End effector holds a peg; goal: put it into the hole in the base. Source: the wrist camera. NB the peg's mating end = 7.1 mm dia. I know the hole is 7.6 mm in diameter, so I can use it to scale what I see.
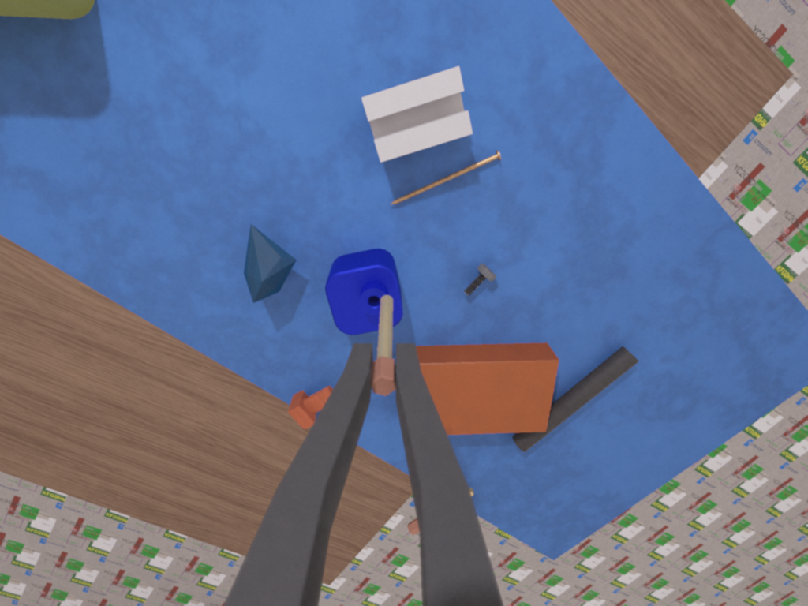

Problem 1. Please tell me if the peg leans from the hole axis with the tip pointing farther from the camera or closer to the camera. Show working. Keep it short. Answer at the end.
Tip at x=386, y=300
50 mm back along its center line: x=384, y=350
If it were straight, that would be at x=387, y=342
The difference has a component of 7.6 px farther from the camera
At about 1.78 px/mm, that's 7.6 / 1.78 = 4.3 mm
Its rear end leans asin(4.3 / 50) = 5° that way, so its tip points closer to the camera
Answer: closer

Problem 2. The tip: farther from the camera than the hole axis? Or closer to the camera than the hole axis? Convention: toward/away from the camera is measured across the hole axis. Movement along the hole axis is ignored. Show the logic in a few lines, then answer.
Tip at x=386, y=300, hole at x=373, y=301
Gap along the axis ≈ 9.9 mm
Pushed straight in, it lands at x=386, y=293
Its miss has a component of 8.4 px closer to the camera
Scale that way ≈ 1.48 px/mm
Offset = 8.4 / 1.48 = 5.7 mm
Answer: closer
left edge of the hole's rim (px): x=367, y=301
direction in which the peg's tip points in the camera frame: [-0.01, -0.50, 0.87]
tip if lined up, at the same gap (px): x=373, y=308
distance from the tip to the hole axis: 9.6 mm
